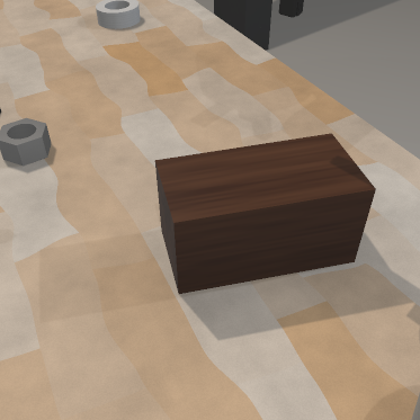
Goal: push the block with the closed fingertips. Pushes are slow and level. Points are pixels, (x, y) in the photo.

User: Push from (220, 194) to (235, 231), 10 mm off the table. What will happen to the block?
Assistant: It slides, and turns counterclockwise by about 30° (seen from above).
